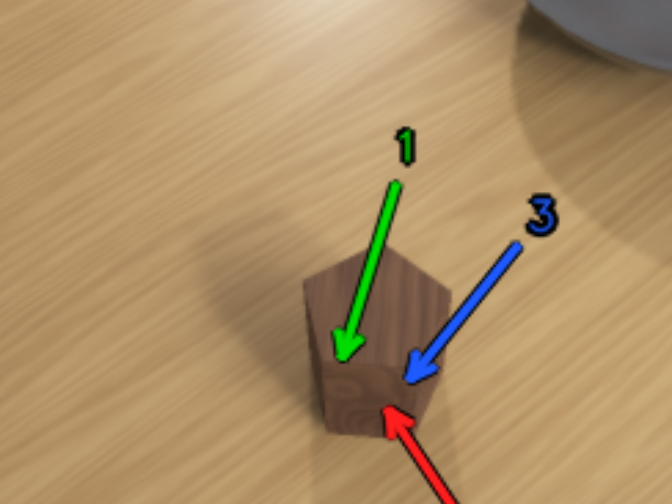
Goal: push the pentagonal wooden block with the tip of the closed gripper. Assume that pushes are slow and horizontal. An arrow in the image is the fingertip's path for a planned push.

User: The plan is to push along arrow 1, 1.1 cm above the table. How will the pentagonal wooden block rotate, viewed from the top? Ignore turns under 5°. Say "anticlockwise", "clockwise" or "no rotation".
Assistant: anticlockwise
